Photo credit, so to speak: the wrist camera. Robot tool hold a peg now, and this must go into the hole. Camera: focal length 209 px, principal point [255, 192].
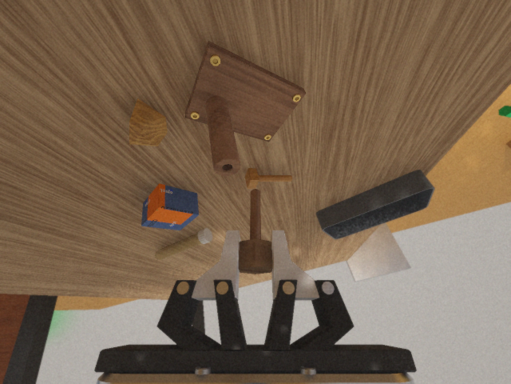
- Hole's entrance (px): [227, 168]
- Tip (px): [255, 190]
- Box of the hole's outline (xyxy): [222, 164, 232, 171]
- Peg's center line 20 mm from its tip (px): [255, 223]
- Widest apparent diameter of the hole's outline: 10 px
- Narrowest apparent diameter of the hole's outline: 6 px
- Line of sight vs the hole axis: 52°
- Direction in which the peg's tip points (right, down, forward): [0.00, -0.85, 0.52]
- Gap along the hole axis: 16.4 mm
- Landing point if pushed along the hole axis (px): [249, 167]
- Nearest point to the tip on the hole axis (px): [231, 191]
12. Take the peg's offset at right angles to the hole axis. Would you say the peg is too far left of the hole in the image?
No
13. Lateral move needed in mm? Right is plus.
-13.0 mm
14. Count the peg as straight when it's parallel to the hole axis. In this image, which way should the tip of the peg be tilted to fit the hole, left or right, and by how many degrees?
Left, 12 degrees
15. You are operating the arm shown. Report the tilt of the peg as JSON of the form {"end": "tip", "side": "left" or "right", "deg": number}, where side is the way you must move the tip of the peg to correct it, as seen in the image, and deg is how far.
{"end": "tip", "side": "left", "deg": 12}
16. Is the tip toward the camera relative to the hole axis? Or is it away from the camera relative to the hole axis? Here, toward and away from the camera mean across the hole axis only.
Away
